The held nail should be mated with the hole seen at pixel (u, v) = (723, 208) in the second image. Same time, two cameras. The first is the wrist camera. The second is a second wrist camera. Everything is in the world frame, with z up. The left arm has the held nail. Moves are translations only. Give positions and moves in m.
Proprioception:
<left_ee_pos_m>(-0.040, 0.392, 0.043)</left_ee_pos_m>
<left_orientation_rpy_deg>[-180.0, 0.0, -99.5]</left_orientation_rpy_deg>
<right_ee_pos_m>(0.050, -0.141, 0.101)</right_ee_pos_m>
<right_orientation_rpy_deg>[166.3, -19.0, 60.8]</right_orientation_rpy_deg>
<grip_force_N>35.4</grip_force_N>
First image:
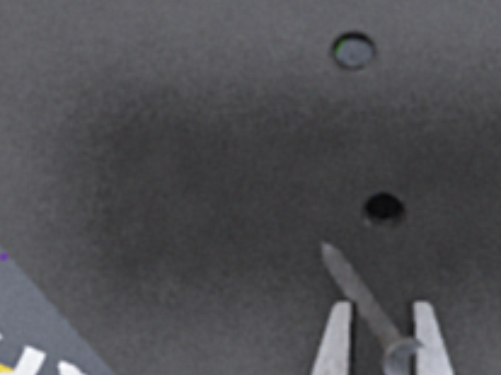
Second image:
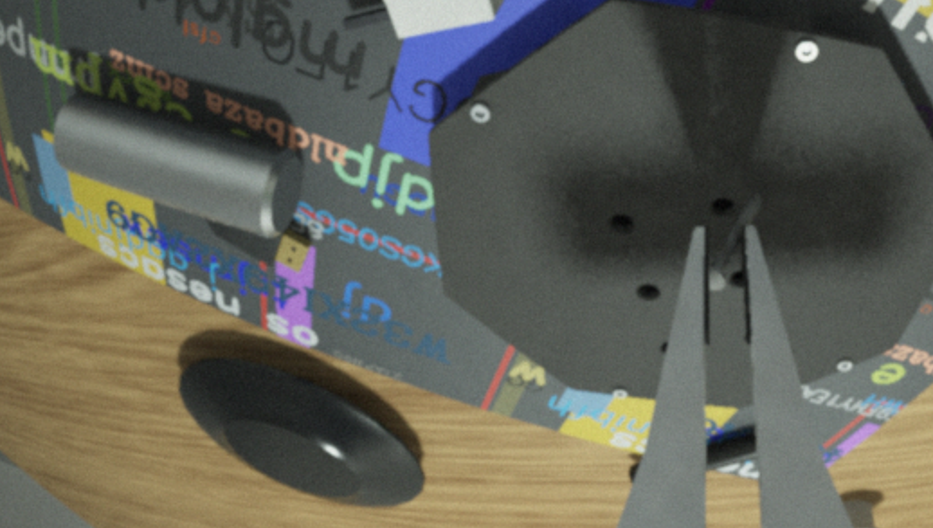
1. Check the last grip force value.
35.4 N

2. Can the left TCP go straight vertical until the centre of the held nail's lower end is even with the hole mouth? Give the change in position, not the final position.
(0.000, 0.000, 0.000)
